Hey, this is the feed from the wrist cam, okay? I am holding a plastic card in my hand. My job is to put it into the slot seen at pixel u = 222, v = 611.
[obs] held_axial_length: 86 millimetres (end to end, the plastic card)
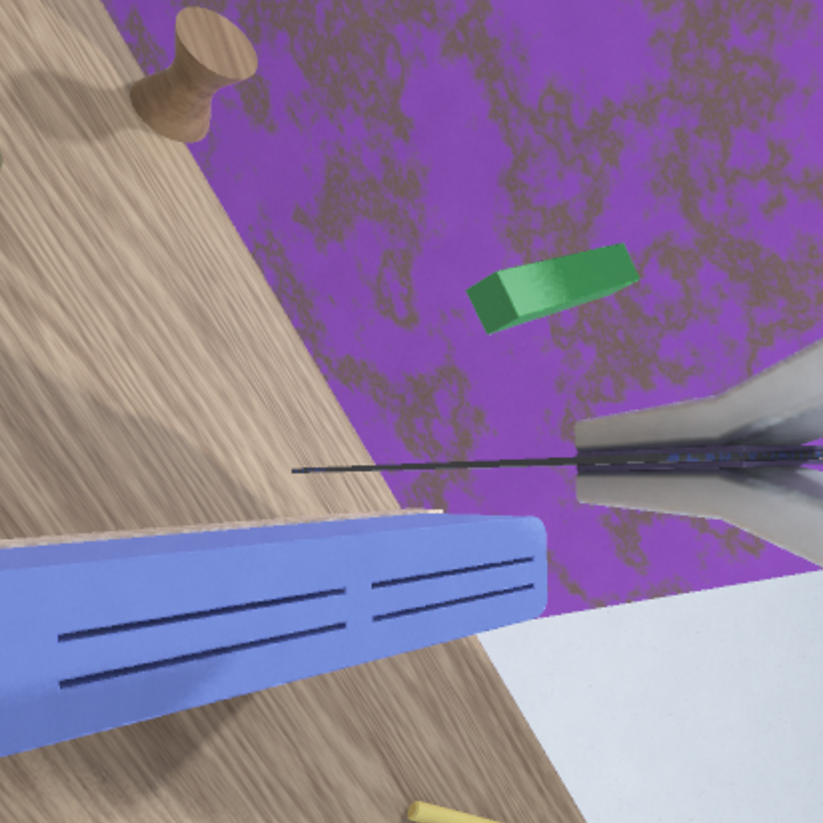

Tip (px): (428, 467)
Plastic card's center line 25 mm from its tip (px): (503, 464)
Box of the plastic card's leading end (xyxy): [298, 463, 525, 473]
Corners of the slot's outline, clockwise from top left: (63, 633), (341, 588), (342, 594), (64, 642)
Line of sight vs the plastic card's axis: 32°
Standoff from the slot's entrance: 45 mm
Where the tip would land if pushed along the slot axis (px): (319, 471)

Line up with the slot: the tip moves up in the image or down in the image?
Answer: Down

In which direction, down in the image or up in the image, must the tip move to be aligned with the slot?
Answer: Down

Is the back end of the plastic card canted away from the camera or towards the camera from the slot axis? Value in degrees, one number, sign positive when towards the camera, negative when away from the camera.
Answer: +1

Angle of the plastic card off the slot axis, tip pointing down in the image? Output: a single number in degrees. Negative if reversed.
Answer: 0

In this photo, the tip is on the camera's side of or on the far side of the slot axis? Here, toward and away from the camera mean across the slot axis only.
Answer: Far side

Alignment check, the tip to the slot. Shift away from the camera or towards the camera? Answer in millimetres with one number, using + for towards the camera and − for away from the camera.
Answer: +16
